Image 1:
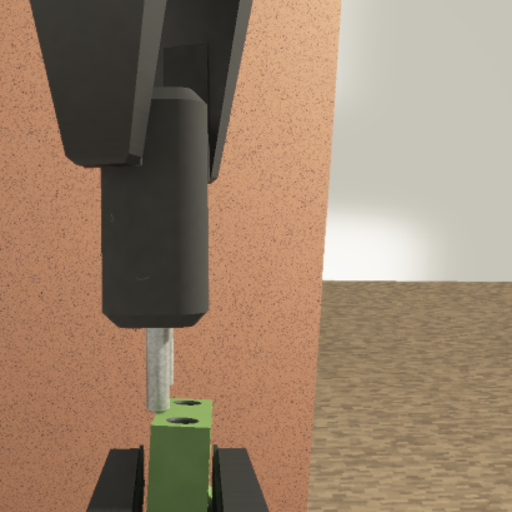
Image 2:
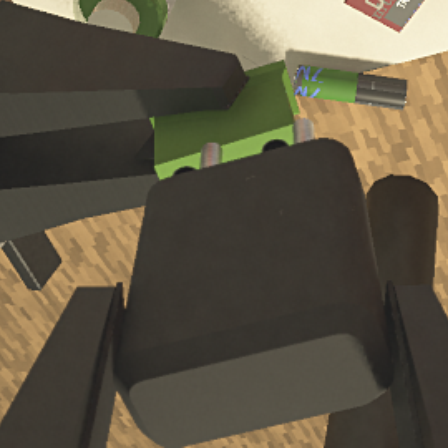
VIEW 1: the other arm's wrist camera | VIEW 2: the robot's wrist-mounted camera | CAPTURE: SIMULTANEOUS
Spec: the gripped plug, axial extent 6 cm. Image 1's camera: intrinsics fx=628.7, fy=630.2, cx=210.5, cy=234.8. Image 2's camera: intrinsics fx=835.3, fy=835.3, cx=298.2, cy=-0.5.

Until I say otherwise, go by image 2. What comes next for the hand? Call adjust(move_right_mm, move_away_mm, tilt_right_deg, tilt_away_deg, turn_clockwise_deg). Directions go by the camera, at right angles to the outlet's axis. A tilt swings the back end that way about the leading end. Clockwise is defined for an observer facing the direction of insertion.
adjust(-6.0, 6.4, 6, 2, 2)
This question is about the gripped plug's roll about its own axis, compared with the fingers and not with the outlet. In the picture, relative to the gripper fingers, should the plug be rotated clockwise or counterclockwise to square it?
It should be rotated clockwise.
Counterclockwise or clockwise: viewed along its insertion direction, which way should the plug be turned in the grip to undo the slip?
It should be turned clockwise in the grip.
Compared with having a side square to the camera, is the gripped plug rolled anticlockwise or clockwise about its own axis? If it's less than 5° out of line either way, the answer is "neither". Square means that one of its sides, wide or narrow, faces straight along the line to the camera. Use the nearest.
Anticlockwise
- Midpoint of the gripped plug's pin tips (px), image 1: [161, 397]
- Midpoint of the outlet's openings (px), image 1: [185, 411]
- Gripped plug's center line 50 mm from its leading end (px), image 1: [158, 152]
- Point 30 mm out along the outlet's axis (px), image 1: [192, 255]
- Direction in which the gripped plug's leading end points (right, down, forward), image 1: [0.01, 1.00, 0.01]
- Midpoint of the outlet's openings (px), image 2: [231, 164]
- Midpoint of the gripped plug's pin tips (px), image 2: [257, 137]
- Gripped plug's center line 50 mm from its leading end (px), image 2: [255, 337]
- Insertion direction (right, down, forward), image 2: [-0.15, -0.45, 0.88]
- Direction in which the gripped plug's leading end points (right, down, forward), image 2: [-0.04, -0.43, 0.90]
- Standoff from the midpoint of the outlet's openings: 1.3 mm
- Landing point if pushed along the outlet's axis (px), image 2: [256, 134]
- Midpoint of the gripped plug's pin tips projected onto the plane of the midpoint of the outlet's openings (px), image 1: [160, 403]
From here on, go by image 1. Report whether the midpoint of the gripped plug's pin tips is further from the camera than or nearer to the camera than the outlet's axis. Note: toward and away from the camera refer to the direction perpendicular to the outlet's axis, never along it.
Further
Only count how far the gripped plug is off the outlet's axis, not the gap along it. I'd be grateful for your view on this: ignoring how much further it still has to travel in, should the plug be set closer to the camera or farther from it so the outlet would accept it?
closer
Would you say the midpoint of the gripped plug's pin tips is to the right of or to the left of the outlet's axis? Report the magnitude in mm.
Left, 4.9 mm
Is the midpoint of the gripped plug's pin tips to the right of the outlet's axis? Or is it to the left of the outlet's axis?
Left
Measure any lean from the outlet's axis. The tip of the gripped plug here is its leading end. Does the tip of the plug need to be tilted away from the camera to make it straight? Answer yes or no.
no
